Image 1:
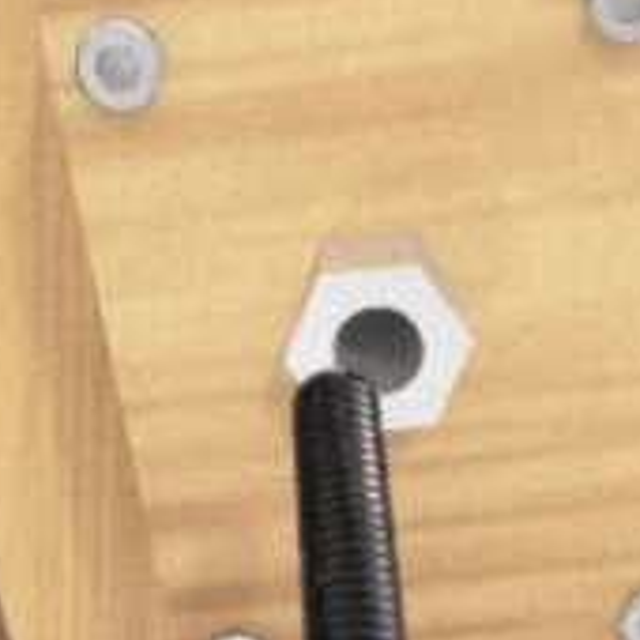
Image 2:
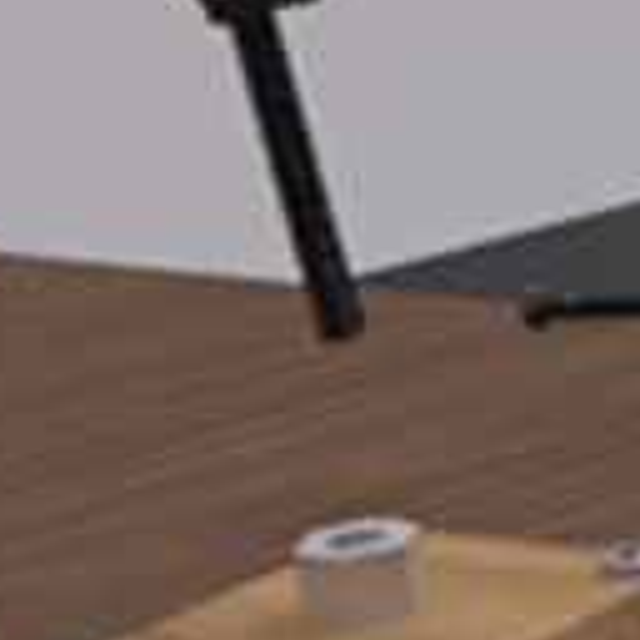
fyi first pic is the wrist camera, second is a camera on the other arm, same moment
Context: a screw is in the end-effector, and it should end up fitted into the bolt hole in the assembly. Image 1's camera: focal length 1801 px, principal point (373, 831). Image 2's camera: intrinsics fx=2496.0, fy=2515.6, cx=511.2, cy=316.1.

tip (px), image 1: (335, 404)
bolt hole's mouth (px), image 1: (378, 351)
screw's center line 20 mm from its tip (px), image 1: (351, 599)
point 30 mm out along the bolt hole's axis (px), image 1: (379, 517)
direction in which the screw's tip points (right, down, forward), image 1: [-0.06, -0.73, 0.68]
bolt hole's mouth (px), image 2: (356, 538)
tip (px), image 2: (343, 335)
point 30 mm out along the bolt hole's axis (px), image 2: (318, 276)
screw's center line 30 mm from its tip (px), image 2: (270, 86)
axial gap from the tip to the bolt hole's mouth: 22.1 mm
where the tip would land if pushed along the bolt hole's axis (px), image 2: (370, 524)
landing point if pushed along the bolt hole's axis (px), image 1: (340, 294)
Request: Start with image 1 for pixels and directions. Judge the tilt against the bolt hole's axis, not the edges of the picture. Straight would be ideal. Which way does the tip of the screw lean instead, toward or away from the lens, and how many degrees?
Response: Toward the lens, 12.2°
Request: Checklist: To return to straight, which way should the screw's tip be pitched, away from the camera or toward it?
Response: The tip should be pitched 12.2° away from the camera.
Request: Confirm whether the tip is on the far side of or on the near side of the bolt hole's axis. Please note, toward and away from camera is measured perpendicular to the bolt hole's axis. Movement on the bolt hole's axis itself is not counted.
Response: near side
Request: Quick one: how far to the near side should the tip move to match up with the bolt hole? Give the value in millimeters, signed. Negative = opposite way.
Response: -4.4
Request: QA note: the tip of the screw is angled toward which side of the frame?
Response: Left
